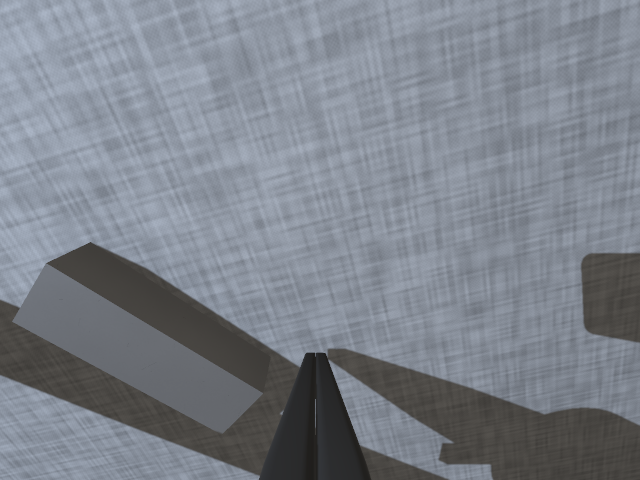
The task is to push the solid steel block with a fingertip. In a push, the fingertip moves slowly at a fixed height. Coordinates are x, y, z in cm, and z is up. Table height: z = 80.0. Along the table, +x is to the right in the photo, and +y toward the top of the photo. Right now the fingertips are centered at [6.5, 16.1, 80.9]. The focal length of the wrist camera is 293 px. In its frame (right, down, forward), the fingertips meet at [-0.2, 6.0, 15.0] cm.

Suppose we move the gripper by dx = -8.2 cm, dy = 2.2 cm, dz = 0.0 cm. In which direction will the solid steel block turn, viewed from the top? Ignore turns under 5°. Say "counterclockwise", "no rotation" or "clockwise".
no rotation

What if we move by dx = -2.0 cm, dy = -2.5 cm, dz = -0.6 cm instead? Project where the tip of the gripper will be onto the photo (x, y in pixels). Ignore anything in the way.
[279, 386]

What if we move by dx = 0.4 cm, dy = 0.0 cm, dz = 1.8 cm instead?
[324, 384]
